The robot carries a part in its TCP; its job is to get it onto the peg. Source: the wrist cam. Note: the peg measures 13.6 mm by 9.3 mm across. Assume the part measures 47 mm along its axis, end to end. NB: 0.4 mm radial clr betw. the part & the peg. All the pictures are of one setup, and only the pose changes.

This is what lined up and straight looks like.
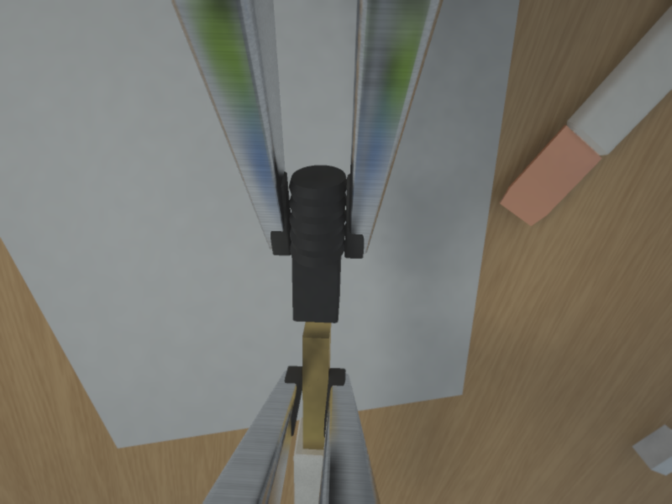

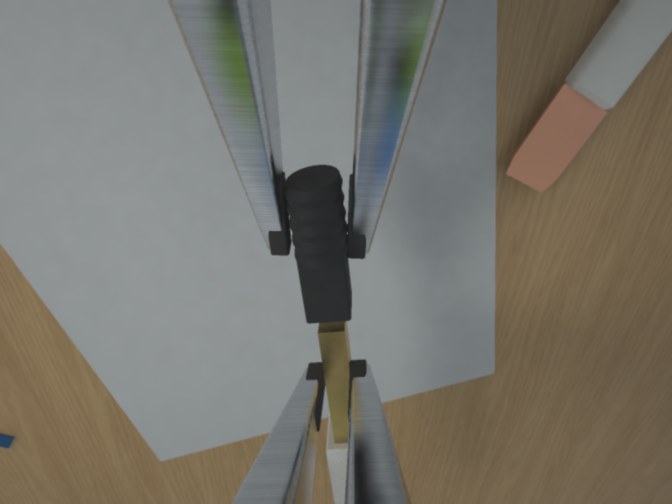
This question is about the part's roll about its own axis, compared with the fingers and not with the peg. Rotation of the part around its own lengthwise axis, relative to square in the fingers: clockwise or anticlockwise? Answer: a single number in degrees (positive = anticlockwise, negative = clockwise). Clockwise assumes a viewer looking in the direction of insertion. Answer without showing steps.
0
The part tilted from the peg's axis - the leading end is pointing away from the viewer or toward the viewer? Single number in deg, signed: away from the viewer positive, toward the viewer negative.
0
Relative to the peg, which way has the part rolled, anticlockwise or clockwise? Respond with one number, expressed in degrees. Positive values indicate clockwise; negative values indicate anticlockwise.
0
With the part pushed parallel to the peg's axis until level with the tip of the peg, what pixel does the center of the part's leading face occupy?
(332, 321)

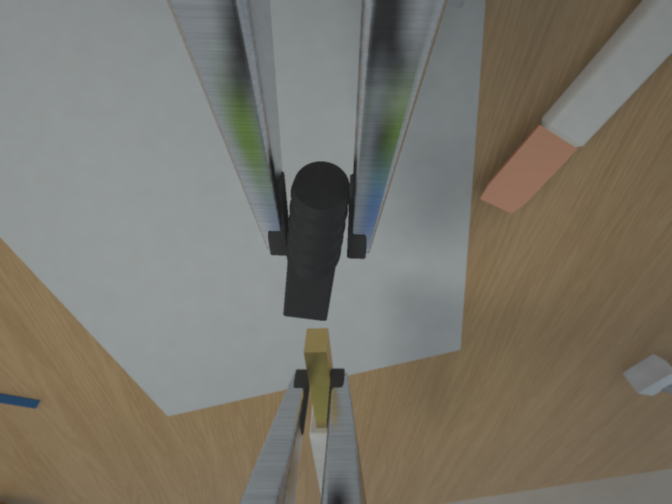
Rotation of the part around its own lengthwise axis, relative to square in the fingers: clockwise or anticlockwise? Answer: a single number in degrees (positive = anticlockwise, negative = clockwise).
1
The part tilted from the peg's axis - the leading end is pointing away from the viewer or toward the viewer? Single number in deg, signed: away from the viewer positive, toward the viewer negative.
3
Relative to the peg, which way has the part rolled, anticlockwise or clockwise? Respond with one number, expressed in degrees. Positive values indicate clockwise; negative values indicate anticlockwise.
0
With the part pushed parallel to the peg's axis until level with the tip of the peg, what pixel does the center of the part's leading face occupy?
(315, 357)

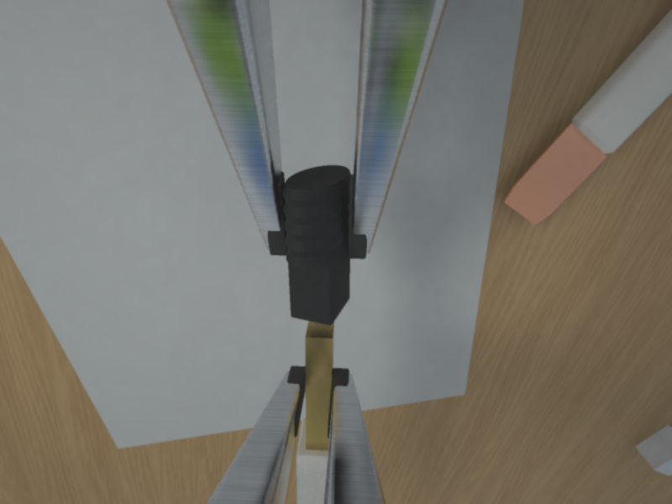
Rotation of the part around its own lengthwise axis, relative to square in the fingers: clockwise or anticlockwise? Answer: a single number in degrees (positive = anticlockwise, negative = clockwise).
-18
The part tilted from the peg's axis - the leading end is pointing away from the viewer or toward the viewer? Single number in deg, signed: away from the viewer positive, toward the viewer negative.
1
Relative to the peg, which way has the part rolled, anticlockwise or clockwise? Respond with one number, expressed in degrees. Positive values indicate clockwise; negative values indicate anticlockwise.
18
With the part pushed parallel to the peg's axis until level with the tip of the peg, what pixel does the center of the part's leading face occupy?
(320, 324)
